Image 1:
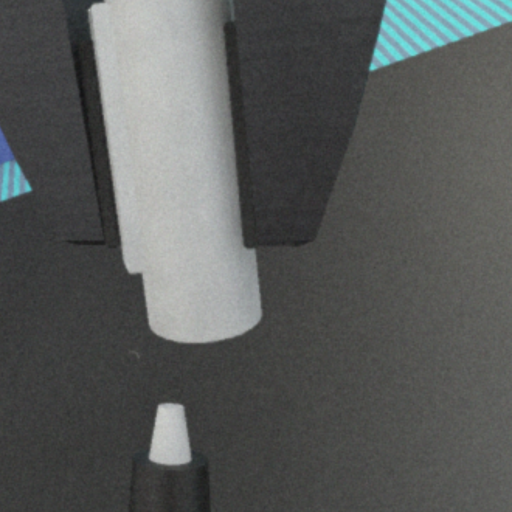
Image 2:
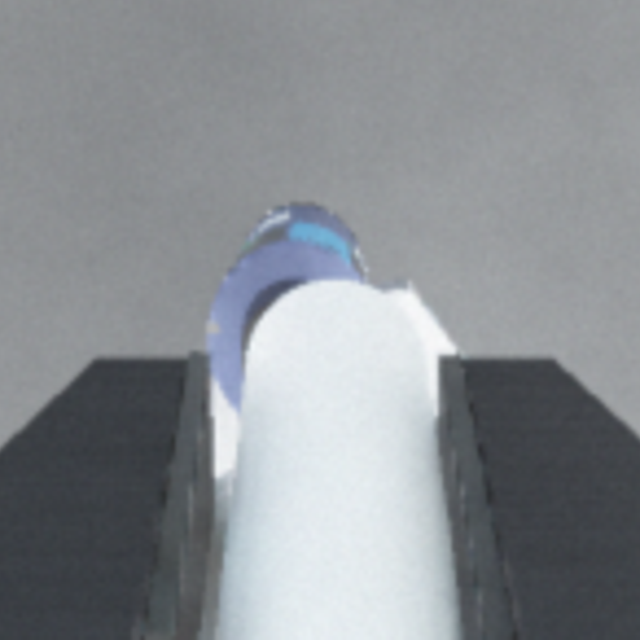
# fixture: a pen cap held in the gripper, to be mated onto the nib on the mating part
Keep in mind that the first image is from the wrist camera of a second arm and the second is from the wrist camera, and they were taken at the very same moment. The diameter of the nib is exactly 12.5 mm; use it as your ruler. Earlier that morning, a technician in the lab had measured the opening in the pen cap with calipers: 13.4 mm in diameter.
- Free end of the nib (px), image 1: x=170, y=406
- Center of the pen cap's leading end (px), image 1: x=205, y=318
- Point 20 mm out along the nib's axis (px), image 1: x=172, y=271
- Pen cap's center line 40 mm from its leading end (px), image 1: x=173, y=53
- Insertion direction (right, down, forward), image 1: [-0.02, 0.99, -0.14]
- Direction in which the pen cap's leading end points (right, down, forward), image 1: [0.13, 0.97, 0.19]
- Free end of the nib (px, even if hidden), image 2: x=290, y=368
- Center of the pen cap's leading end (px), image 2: x=337, y=370
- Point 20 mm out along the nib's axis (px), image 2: x=285, y=410
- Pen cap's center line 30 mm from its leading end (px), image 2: x=338, y=619
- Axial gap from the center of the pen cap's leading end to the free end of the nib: 13.0 mm
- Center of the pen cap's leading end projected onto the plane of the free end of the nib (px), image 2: x=335, y=347
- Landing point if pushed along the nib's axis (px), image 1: x=204, y=406

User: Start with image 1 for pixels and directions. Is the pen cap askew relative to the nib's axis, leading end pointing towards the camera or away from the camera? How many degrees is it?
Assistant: Away, 20 deg

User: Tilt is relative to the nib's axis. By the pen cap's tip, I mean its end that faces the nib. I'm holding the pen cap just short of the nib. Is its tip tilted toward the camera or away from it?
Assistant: Away from the camera.

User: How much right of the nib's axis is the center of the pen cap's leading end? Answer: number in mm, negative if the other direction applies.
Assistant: 5.0

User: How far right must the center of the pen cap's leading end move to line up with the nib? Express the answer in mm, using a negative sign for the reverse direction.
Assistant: -5.0

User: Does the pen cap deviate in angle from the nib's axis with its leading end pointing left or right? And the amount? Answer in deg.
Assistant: Right, 7 deg

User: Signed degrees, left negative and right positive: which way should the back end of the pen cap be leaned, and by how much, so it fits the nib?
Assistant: +7°
